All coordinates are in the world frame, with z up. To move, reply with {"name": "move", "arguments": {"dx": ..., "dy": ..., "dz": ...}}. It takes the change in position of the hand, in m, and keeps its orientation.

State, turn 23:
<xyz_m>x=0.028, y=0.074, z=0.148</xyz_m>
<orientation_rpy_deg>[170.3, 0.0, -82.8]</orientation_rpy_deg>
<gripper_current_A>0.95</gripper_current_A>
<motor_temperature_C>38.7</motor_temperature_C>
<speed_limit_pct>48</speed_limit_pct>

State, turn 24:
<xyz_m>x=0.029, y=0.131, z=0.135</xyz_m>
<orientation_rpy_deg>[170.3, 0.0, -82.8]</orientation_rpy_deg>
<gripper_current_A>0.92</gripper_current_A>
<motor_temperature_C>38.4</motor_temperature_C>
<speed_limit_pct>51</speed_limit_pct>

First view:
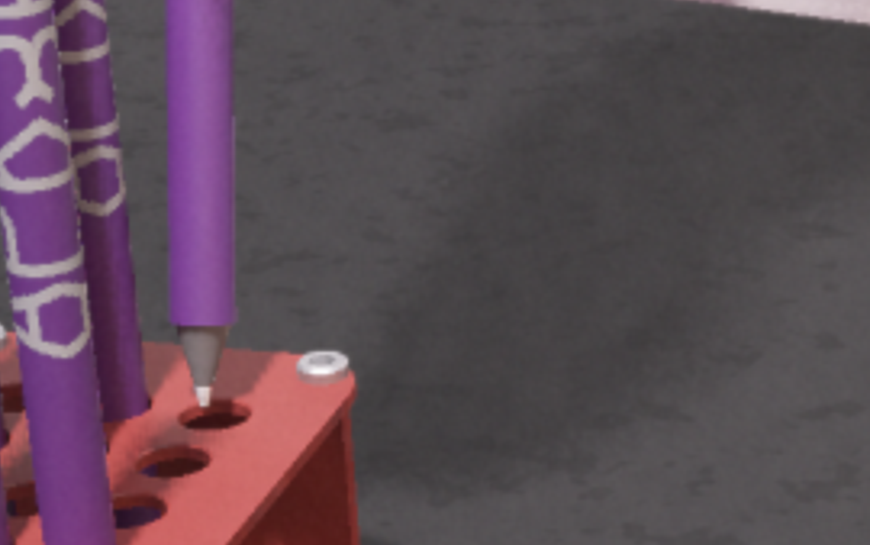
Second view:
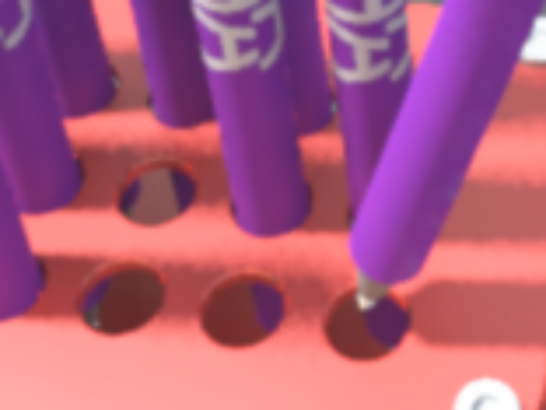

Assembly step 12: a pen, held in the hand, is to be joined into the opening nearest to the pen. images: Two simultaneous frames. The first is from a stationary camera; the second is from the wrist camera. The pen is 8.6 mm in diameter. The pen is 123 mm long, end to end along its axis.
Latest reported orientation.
[170.3, 0.0, -82.8]

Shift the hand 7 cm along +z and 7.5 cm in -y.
{"name": "move", "arguments": {"dx": 0.000, "dy": -0.075, "dz": 0.070}}

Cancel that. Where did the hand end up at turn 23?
x=0.028, y=0.074, z=0.148

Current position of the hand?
x=0.029, y=0.131, z=0.135
